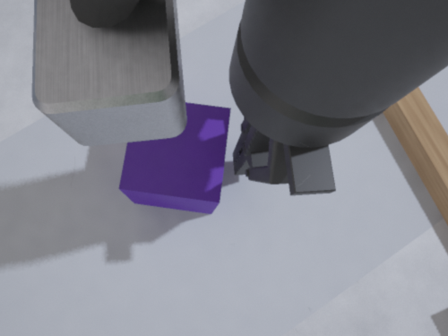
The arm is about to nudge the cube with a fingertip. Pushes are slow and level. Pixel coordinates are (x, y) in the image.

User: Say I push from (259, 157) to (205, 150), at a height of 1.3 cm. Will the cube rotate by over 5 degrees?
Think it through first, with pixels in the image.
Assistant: In the image, it goes mostly left.
The center of mass is at (177, 160). Projected to the push's height, it's at (178, 167).
The push's line passes above the center of mass.
Pushing left, above the center of mass, turns it counterclockwise.
Answer: Yes.
